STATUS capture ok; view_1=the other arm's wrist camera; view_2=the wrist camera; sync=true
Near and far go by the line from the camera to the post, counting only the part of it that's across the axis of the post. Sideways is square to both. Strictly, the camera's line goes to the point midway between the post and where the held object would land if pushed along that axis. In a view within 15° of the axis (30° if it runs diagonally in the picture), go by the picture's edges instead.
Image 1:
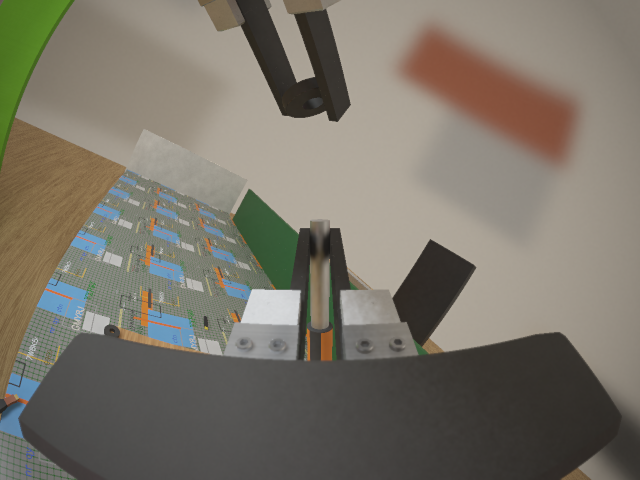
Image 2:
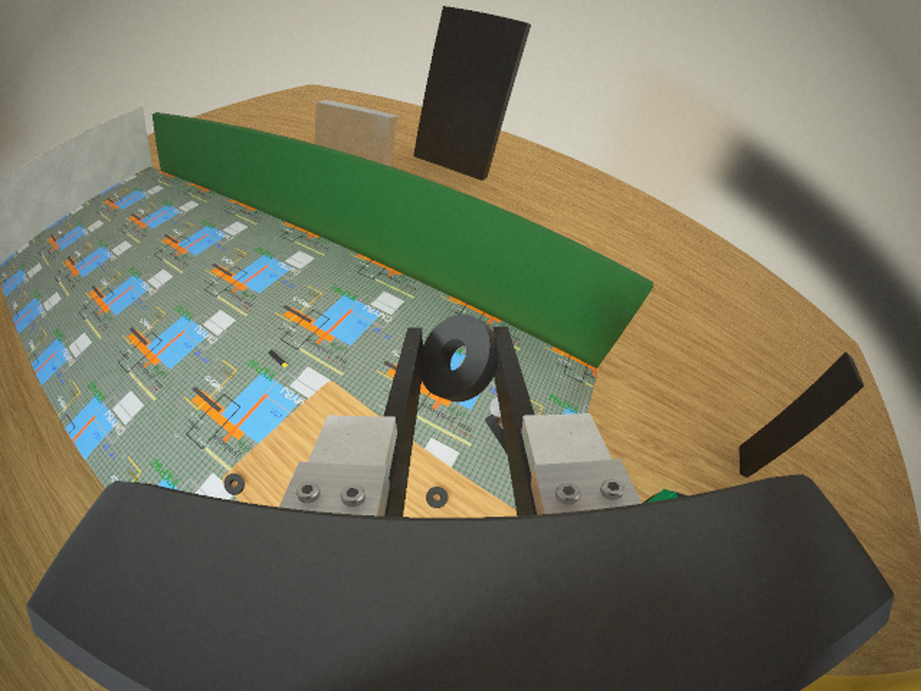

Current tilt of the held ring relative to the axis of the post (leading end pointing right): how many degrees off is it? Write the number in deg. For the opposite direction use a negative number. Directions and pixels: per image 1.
18.7
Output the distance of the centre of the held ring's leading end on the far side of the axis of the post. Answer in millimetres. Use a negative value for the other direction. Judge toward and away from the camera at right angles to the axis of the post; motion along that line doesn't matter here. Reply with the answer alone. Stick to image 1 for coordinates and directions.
2.7
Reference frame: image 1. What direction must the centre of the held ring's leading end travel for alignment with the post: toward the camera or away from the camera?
Toward
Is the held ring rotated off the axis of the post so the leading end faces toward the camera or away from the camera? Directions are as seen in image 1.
Toward
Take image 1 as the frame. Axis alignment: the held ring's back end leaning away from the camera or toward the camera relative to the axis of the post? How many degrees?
Away, 11.4°
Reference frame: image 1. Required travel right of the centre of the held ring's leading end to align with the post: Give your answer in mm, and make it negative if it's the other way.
3.4
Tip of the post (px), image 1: (319, 220)
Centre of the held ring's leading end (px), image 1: (313, 103)
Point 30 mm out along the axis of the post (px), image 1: (319, 161)
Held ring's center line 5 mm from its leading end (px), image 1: (310, 96)
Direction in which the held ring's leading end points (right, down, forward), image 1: [0.32, 0.95, 0.02]
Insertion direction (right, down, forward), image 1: [0.00, 0.98, 0.21]
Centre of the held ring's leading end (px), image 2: (463, 360)
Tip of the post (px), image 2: (500, 406)
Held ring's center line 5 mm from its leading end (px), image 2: (455, 356)
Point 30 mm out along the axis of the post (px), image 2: (490, 388)
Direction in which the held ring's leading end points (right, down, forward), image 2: [0.58, 0.32, 0.75]
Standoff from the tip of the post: 61.1 mm
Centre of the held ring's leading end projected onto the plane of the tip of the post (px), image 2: (491, 406)
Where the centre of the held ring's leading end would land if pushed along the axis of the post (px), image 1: (313, 219)
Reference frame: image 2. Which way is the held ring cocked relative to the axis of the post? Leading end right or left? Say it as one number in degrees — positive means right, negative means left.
19.5
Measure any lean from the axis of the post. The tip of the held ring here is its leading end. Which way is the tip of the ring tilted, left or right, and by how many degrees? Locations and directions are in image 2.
Right, 19.5 degrees
